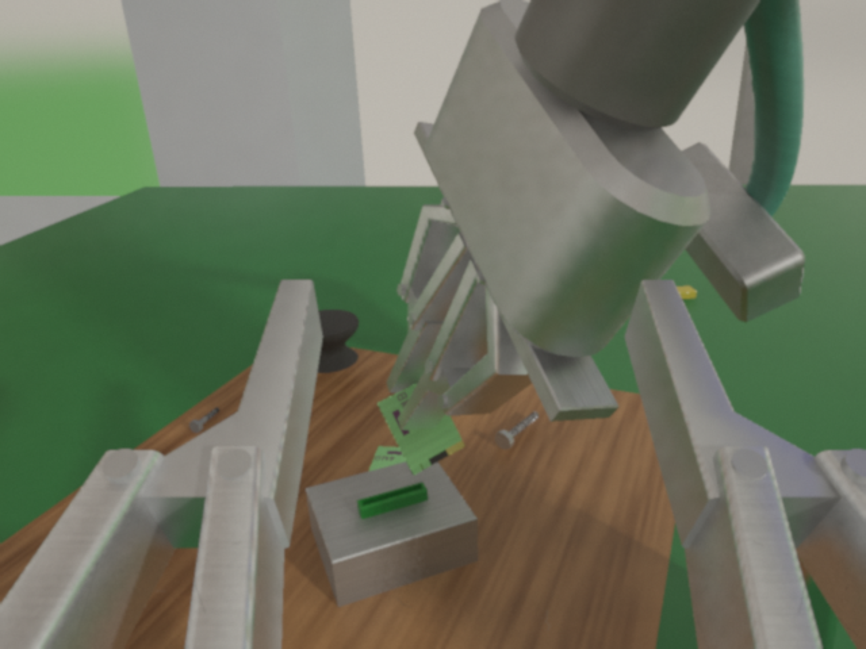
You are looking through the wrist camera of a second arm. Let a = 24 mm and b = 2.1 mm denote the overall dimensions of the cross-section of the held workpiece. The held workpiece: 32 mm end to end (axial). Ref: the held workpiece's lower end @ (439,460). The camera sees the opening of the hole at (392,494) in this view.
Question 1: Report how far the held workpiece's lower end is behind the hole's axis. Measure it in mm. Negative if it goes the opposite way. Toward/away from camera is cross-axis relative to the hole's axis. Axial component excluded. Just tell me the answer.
7.2
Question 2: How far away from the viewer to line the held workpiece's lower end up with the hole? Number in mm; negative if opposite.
-7.2
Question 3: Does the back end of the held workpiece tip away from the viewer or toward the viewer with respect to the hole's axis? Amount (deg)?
away, 23.7°
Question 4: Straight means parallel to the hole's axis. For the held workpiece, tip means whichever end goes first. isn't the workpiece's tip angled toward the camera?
yes
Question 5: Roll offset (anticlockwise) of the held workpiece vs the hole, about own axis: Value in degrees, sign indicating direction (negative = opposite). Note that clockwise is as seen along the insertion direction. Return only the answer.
0.0
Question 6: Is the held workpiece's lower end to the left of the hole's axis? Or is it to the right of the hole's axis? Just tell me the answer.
right
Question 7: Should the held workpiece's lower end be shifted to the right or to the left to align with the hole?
left
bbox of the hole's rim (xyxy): [360, 483, 423, 505]
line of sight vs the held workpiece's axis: 78.1°
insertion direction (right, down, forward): [0.04, 0.91, 0.41]
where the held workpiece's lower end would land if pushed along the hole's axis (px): (440,479)
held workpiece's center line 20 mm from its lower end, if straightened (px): (437,418)
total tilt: 32.2°
